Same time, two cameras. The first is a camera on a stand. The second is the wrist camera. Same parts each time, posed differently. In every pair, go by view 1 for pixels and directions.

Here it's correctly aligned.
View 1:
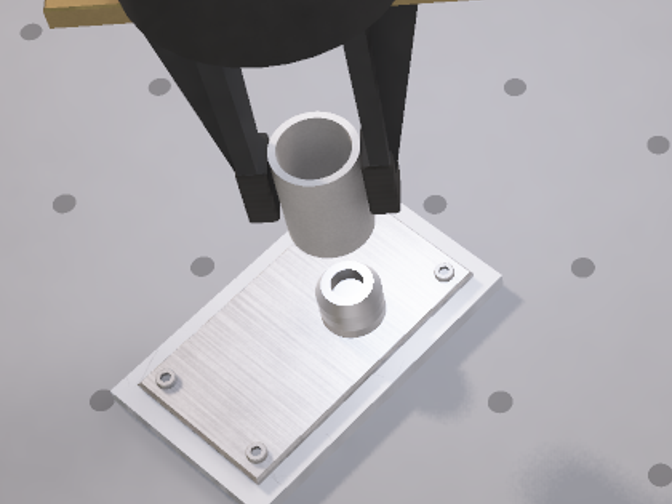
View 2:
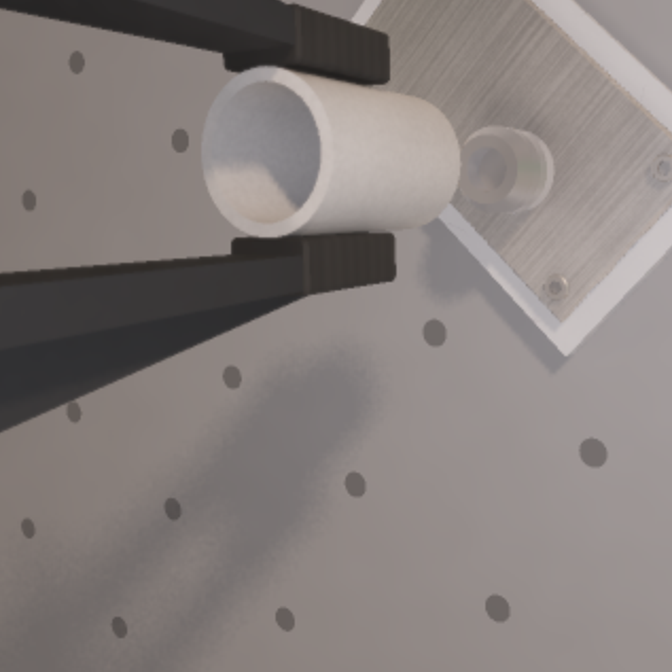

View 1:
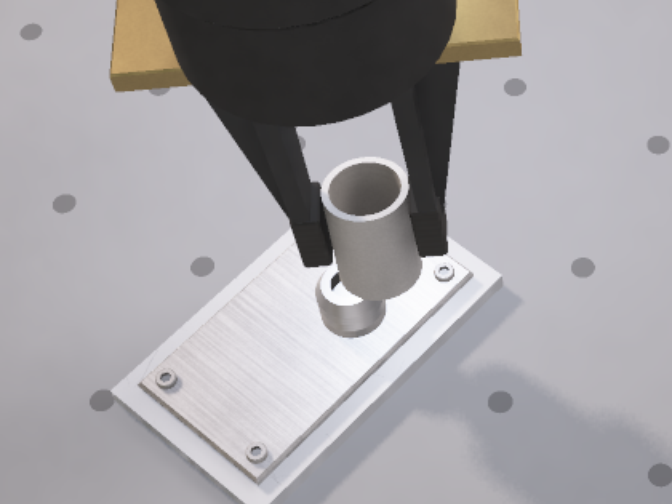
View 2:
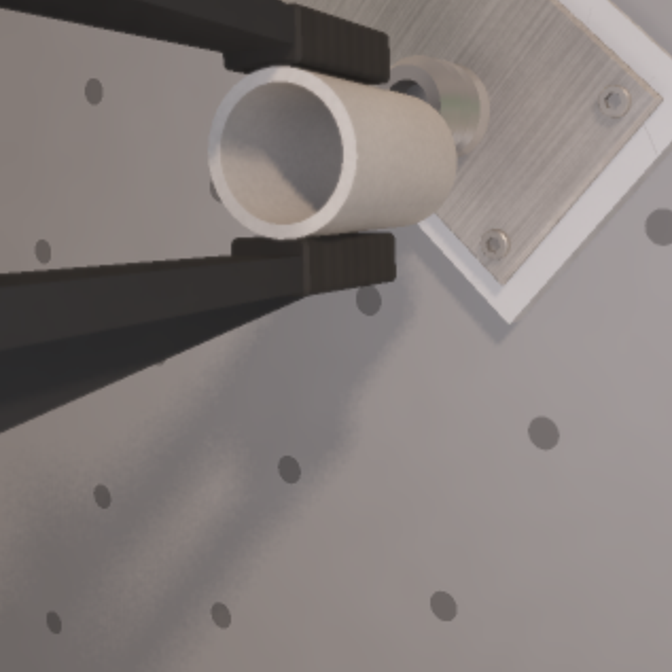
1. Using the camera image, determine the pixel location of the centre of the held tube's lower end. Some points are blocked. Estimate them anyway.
[380, 269]

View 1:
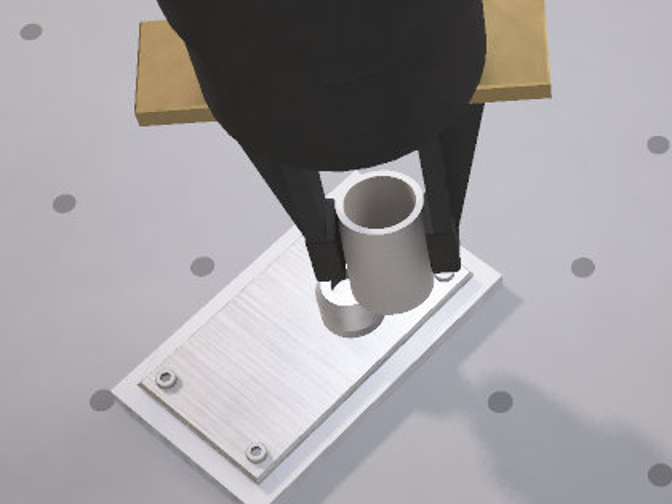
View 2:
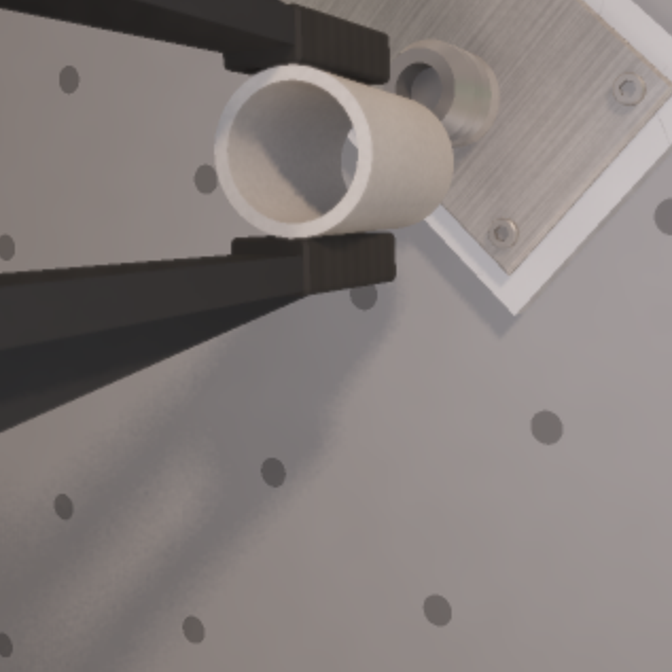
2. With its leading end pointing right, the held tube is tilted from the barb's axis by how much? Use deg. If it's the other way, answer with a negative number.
-2
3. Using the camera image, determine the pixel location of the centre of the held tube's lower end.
[392, 283]

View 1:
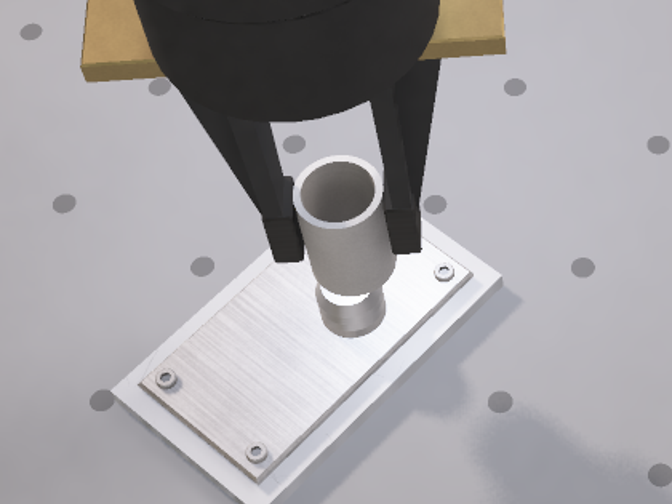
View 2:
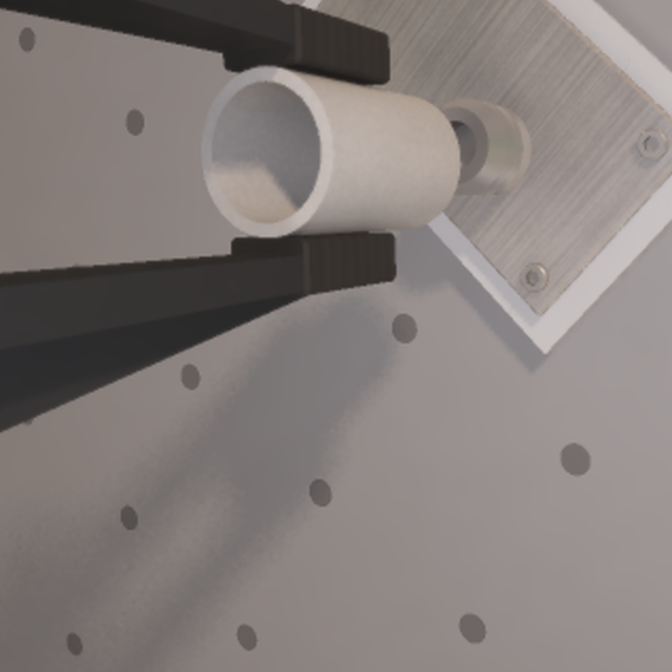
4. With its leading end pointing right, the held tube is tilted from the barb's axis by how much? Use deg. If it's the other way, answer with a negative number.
0
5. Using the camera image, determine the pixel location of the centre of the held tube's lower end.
[354, 261]

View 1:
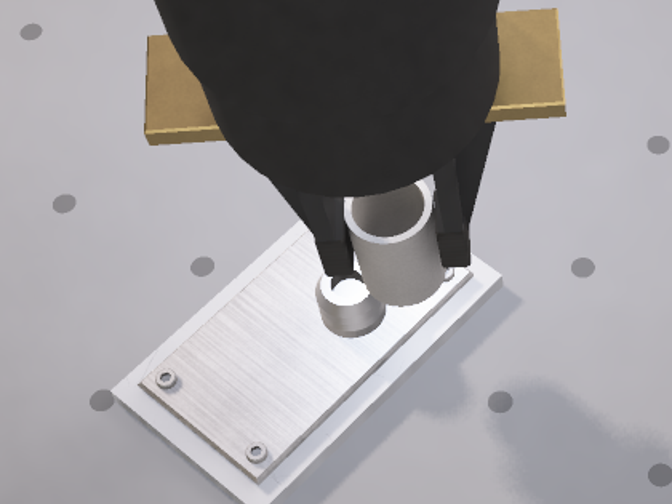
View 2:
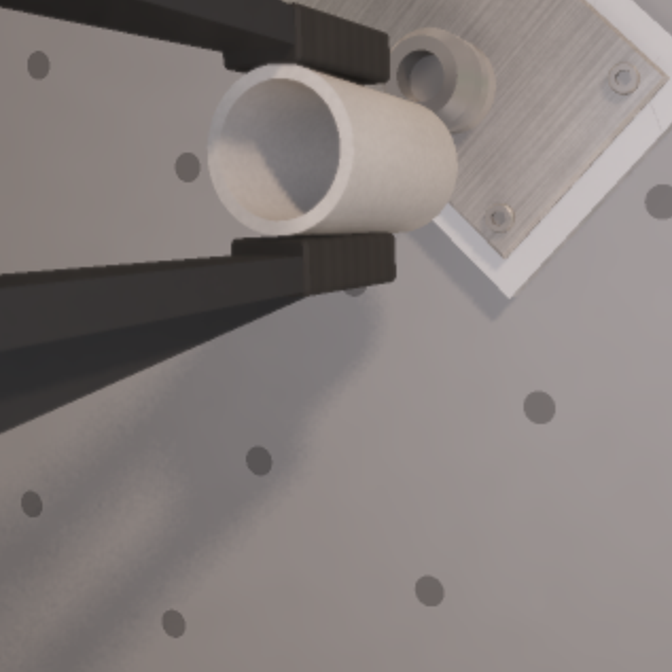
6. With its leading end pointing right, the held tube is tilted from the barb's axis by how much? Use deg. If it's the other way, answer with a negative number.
+2
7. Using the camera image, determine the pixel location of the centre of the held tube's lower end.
[404, 271]
